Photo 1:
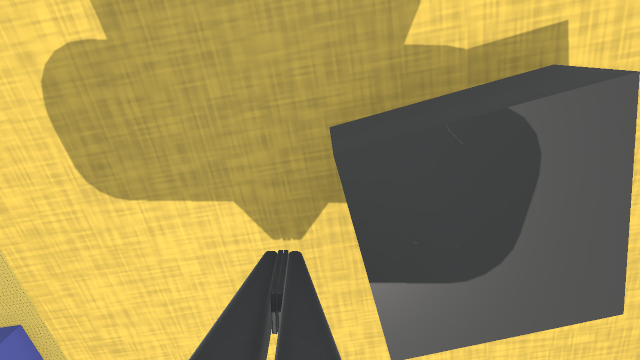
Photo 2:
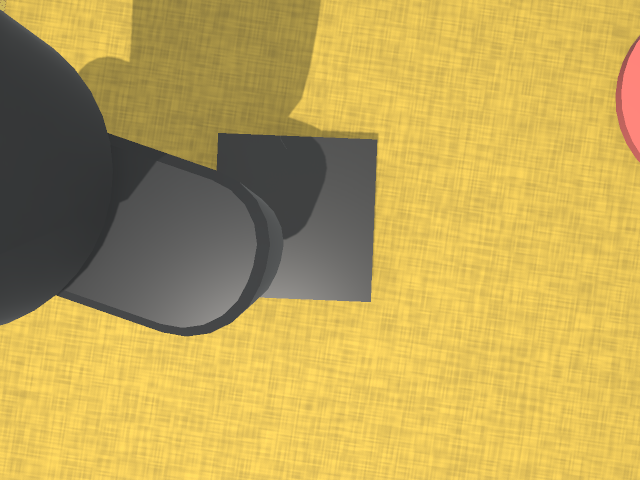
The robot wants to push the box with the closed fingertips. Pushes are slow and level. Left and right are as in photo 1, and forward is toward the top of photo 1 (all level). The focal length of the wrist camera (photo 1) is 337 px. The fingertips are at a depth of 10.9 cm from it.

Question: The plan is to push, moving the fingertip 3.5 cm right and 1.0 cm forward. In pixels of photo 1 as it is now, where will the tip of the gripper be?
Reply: [393, 241]

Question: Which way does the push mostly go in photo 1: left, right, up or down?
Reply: right

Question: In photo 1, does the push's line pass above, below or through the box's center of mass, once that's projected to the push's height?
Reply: Through it

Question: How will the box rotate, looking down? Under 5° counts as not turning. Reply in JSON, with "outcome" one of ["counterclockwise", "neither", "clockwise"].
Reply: {"outcome": "neither"}
